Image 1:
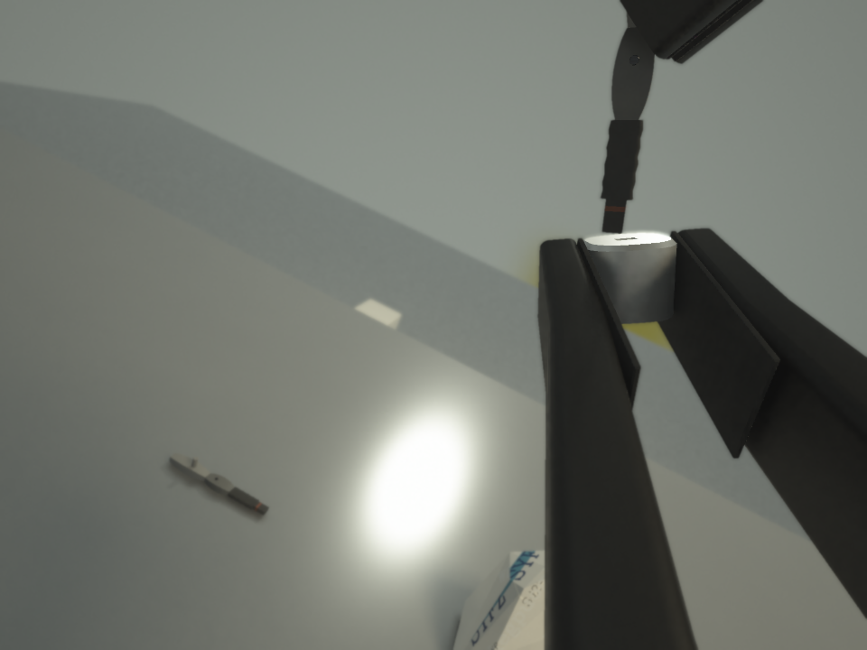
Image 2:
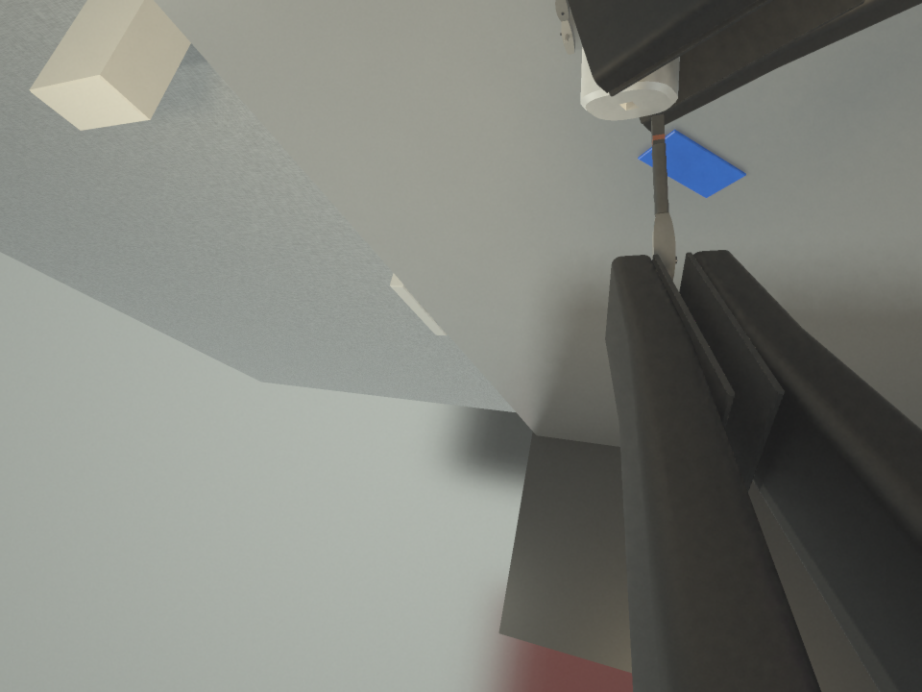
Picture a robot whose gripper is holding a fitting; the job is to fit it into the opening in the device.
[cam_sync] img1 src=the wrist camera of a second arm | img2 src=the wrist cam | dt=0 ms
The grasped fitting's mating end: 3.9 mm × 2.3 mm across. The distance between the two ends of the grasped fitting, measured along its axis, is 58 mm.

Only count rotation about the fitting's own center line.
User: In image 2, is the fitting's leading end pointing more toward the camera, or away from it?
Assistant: away
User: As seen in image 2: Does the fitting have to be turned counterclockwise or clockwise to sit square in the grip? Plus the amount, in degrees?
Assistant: clockwise, 12°
